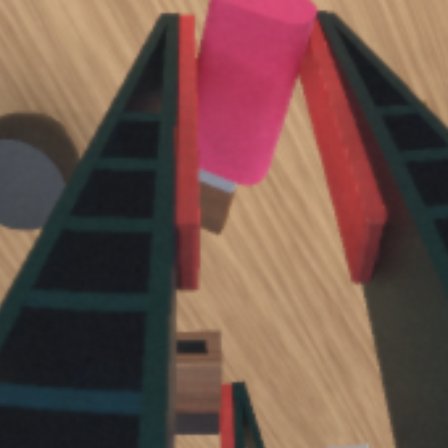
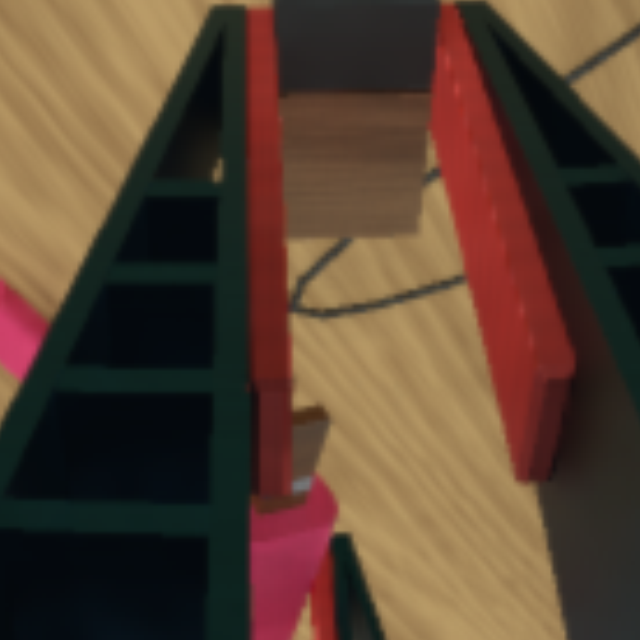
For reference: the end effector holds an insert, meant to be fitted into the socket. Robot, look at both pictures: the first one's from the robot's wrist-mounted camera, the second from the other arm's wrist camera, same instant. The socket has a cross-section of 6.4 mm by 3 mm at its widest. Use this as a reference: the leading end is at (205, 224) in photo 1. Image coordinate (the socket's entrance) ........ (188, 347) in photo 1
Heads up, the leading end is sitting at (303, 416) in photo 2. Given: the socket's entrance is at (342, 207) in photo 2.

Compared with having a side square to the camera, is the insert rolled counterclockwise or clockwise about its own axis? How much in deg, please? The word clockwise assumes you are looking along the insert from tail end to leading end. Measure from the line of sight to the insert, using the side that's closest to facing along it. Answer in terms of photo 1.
Can't tell exactly from this view: probably between 37 deg clockwise and 9 deg clockwise. I'd look again from closer, or from another side.

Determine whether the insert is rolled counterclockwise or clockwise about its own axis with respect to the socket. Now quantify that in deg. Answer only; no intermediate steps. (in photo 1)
23 deg clockwise

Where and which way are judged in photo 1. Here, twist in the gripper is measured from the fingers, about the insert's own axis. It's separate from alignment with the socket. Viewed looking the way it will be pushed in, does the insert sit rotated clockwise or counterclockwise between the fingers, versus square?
clockwise

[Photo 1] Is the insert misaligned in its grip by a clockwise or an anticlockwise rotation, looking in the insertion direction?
Clockwise

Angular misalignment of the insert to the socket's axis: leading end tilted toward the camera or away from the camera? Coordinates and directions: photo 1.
Away

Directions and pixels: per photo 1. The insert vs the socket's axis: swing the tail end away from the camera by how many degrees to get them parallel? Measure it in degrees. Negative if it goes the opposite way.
6

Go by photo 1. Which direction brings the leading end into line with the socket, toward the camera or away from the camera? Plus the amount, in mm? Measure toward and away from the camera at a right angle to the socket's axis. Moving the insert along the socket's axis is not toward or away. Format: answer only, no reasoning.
0.4 mm toward
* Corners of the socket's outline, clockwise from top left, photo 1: (170, 341), (205, 340), (206, 352), (170, 353)
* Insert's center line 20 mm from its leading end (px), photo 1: (232, 126)
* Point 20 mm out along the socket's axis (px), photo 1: (187, 269)
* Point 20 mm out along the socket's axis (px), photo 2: (334, 359)
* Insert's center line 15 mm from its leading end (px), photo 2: (275, 507)
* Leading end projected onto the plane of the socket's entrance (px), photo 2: (310, 205)
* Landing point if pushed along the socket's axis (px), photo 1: (203, 345)

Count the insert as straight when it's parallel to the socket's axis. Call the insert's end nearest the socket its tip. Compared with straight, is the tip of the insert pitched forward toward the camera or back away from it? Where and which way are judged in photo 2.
The tip is pitched back away from the camera.

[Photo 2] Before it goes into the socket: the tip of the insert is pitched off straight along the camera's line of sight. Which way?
Away from the lens
